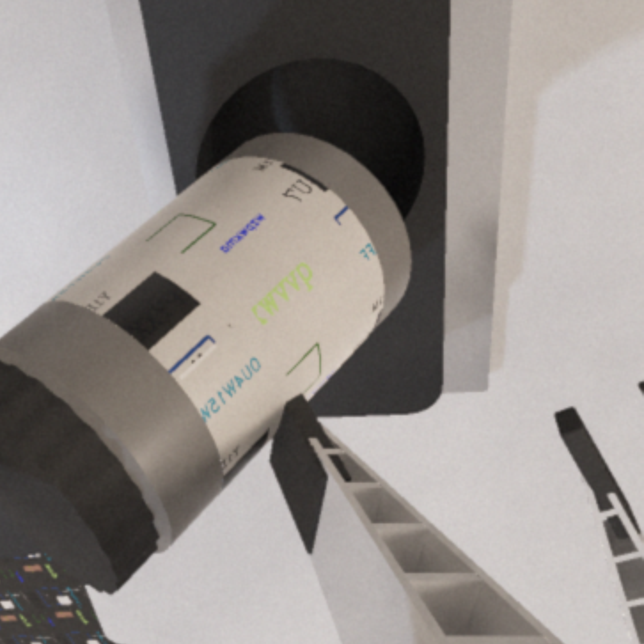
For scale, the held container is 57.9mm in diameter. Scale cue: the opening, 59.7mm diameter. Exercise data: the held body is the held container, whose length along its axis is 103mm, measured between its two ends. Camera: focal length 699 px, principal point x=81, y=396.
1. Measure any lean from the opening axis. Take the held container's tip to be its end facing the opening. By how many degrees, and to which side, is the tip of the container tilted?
31° to the right
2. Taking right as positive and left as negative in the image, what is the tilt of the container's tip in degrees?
31°
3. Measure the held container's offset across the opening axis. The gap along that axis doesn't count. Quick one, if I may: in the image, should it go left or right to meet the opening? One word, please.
left
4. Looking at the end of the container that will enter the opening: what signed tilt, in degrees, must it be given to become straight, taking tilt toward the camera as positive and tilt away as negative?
-14°
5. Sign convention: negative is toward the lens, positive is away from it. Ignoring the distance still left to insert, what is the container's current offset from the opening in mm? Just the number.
9.4
